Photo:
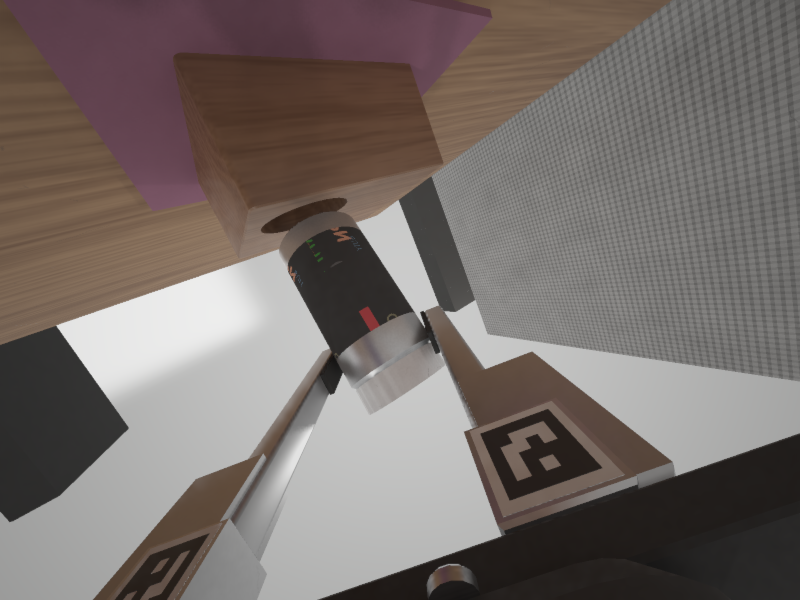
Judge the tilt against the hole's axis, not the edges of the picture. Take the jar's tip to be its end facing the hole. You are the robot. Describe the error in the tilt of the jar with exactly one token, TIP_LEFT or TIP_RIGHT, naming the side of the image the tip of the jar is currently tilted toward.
TIP_LEFT
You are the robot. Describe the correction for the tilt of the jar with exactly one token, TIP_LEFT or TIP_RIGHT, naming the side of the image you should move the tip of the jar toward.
TIP_RIGHT
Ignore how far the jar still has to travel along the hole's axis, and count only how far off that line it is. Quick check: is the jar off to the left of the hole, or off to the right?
It's off to the right.
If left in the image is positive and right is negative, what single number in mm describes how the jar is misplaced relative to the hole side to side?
-1.0 mm
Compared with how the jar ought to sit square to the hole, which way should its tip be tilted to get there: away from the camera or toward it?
Toward it
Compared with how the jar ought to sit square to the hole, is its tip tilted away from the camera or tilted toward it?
Away from the camera
